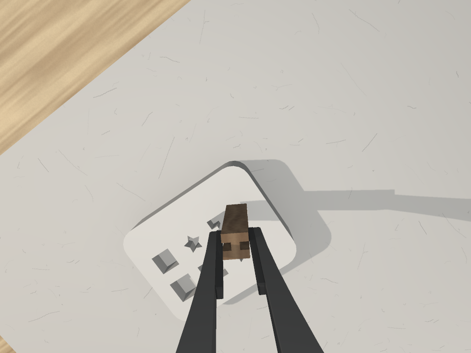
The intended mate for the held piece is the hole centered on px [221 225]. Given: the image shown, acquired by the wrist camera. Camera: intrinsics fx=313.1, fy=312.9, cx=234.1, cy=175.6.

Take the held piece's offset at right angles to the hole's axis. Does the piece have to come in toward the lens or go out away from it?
out
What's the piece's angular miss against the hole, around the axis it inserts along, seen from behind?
29 degrees clockwise
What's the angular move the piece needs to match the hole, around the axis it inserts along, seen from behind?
29 degrees counterclockwise
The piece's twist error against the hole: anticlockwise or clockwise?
The twist error is clockwise.
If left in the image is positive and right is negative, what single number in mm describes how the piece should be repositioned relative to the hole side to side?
+7 mm
